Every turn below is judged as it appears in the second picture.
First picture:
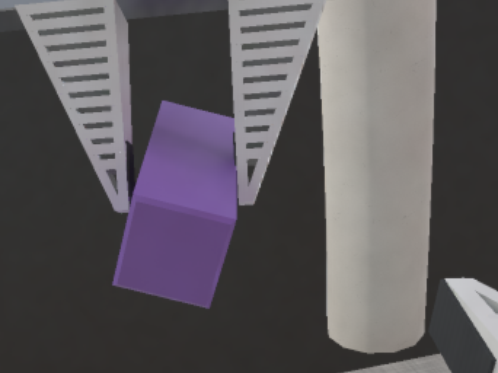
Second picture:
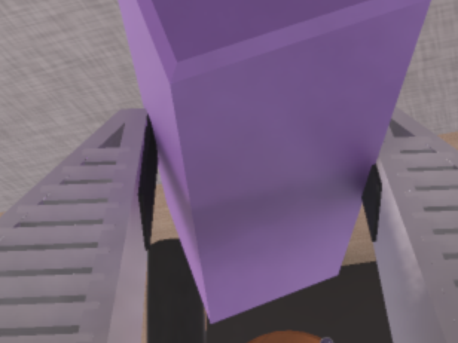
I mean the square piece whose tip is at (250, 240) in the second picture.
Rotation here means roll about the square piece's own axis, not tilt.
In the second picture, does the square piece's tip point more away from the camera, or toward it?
Away

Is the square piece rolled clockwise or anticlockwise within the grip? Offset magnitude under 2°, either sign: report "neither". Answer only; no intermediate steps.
Anticlockwise
